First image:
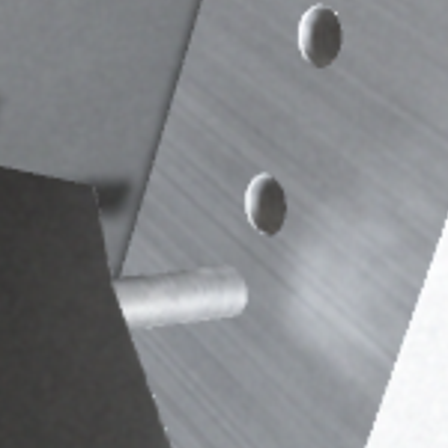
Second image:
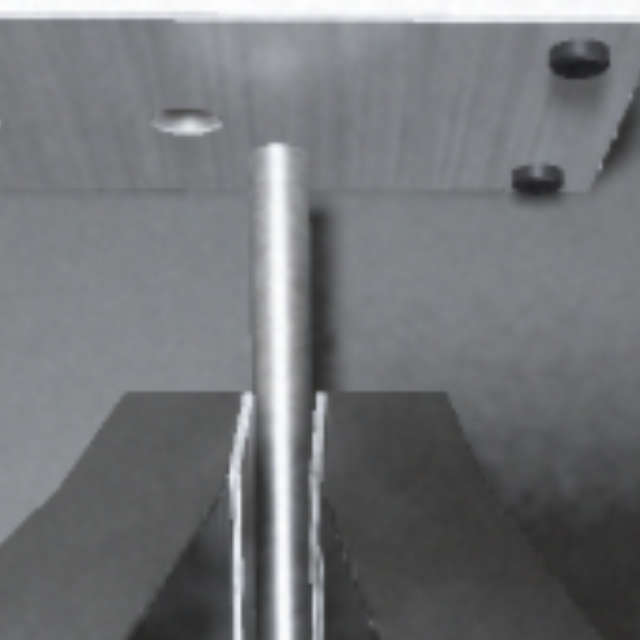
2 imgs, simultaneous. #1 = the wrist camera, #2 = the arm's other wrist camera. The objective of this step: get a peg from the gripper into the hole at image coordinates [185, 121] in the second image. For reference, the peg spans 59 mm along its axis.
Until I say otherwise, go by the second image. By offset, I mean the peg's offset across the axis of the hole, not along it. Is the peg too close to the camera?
Yes.

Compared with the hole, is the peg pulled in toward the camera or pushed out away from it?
Pulled in

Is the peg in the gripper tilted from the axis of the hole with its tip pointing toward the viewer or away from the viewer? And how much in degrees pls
Away, 1 deg

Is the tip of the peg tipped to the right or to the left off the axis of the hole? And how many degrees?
Left, 1 deg

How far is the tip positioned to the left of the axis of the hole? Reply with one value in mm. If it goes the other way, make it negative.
-7.3

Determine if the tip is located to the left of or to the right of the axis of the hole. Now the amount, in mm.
Right, 7.3 mm

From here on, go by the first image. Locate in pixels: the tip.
(230, 291)

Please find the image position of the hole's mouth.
(265, 204)

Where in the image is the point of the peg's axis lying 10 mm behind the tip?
(143, 301)

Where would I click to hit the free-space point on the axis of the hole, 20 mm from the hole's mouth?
(90, 213)

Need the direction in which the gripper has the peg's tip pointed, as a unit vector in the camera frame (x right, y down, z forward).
[0.84, 0.05, 0.54]

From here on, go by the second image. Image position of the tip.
(278, 155)

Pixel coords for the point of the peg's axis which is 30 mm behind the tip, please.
(284, 537)

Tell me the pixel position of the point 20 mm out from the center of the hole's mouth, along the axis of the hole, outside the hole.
(183, 369)

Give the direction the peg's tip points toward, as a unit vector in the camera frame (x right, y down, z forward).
[-0.02, -0.99, 0.13]

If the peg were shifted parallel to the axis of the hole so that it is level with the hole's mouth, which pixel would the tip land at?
(278, 109)

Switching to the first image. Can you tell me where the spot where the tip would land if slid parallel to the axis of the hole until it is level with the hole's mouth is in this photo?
(260, 288)
